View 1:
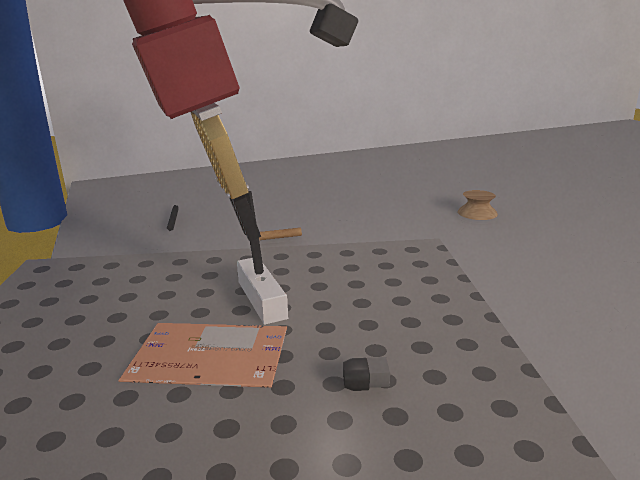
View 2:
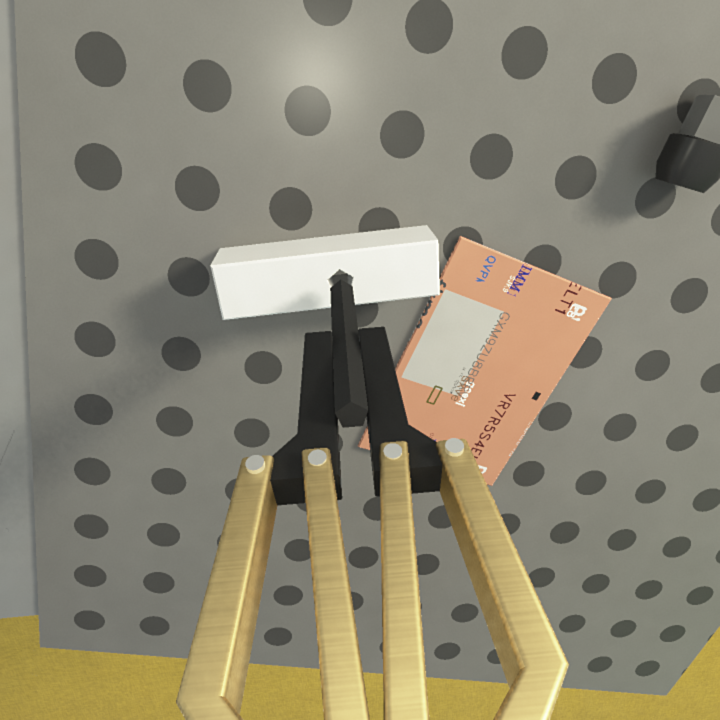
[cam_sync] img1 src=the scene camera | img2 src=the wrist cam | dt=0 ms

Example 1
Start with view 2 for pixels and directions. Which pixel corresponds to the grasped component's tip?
(341,290)

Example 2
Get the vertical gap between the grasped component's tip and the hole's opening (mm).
6.5

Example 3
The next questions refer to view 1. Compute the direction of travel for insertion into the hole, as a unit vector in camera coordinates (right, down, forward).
[0.02, 0.92, 0.38]

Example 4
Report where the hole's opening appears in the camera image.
(260,278)

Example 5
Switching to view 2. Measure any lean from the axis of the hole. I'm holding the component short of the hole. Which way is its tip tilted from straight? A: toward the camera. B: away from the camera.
A

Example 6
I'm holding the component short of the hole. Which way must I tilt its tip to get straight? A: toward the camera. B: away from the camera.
B

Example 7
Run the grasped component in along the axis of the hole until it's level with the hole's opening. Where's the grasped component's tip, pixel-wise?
(340,284)

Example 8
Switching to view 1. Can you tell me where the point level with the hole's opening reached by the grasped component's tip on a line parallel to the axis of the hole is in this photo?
(259,278)

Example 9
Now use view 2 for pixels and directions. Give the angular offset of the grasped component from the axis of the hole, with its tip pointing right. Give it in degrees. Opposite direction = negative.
1

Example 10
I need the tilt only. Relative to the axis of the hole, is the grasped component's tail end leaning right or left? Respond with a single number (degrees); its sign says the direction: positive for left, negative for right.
1

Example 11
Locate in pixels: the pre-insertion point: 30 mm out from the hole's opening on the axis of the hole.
(344,311)

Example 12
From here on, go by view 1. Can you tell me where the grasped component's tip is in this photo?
(259,272)

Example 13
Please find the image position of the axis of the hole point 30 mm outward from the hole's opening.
(258,249)

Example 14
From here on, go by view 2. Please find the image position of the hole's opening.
(340,282)

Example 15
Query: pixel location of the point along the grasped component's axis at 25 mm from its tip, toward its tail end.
(344,320)

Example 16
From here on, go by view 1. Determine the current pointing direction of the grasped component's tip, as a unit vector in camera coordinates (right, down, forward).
[0.10, 0.91, 0.39]
